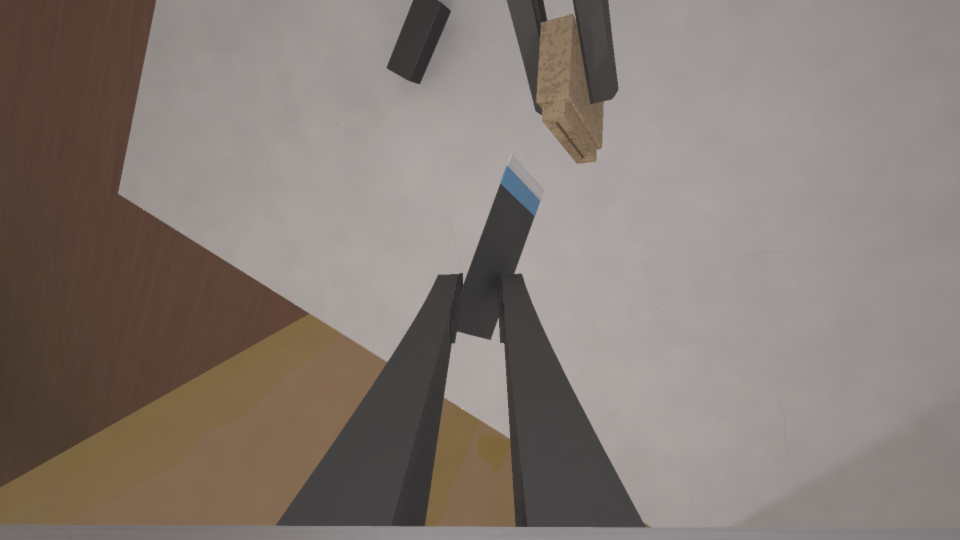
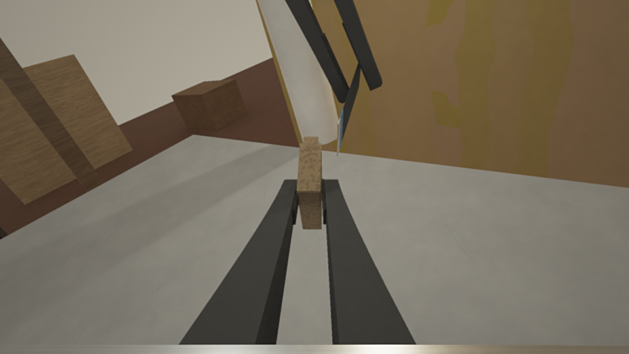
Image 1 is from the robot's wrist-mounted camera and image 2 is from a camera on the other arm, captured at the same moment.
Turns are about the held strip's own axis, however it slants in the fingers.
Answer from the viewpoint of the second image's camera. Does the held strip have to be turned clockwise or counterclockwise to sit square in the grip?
counterclockwise
